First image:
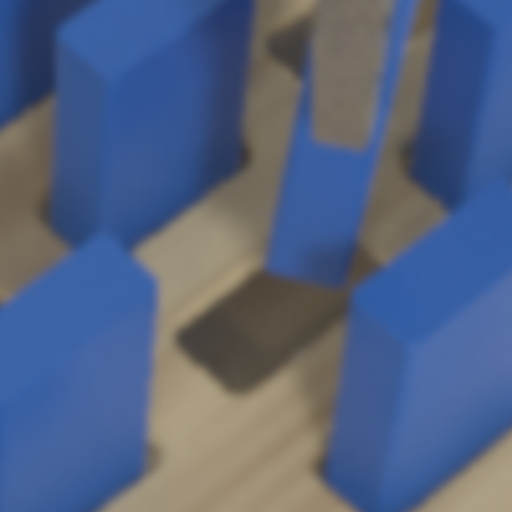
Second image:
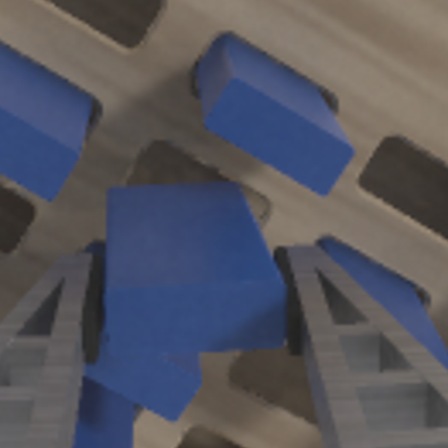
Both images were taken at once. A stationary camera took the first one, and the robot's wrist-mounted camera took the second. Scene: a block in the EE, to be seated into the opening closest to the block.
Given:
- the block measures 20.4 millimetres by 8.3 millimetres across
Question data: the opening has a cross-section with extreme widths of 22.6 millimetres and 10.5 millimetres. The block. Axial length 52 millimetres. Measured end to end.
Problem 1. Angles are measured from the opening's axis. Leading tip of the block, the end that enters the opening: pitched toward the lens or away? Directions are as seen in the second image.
Away

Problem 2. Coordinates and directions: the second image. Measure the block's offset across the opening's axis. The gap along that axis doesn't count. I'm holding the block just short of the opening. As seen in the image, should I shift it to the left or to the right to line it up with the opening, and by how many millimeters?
To the right, 4 mm

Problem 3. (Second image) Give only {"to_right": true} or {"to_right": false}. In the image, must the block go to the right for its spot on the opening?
{"to_right": true}

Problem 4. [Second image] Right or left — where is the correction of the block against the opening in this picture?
Right

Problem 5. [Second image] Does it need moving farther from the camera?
Yes.

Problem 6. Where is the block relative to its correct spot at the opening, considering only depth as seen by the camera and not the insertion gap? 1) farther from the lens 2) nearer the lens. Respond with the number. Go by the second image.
2

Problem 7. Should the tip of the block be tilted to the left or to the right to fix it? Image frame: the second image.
The tip should be tilted to the right.

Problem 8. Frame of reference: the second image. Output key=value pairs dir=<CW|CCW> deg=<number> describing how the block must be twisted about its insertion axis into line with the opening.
dir=CW deg=34
